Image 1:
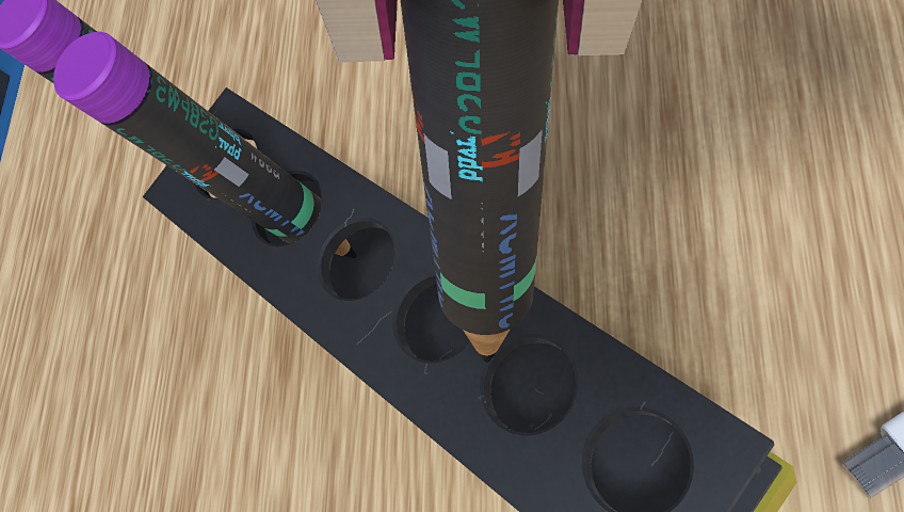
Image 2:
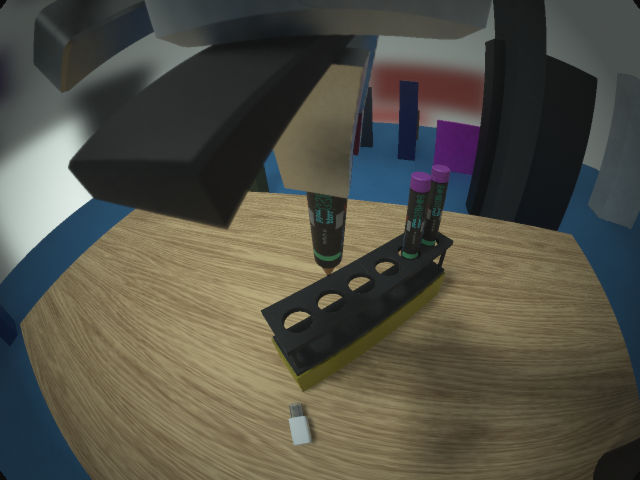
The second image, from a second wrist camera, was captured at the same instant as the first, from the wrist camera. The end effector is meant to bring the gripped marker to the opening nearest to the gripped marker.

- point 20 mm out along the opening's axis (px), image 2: (330, 284)
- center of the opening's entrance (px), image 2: (331, 300)
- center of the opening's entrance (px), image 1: (527, 383)
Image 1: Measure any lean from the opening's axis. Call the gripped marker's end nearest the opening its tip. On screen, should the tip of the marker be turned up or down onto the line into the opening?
up
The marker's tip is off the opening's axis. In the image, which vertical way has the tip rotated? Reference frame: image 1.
Down
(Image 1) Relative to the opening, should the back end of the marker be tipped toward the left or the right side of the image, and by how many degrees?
Toward the left side, 19.5 degrees
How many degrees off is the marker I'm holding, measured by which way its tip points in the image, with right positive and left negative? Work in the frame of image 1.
-19.5°
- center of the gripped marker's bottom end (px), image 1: (487, 358)
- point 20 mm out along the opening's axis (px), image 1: (501, 365)
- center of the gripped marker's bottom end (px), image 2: (328, 275)
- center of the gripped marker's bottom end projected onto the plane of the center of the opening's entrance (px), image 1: (528, 386)
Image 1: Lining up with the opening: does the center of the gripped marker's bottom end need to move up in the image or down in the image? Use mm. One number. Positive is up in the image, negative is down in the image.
0.8
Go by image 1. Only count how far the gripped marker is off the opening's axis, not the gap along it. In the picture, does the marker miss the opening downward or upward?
It misses downward in the picture.
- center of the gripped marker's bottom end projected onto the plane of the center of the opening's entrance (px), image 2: (330, 300)
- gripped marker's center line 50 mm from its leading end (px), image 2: (328, 240)
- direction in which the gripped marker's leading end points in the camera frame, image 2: [0.04, 0.52, 0.86]
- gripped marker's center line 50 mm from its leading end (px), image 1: (484, 239)
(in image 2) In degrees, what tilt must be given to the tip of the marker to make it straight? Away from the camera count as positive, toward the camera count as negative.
-21.4°
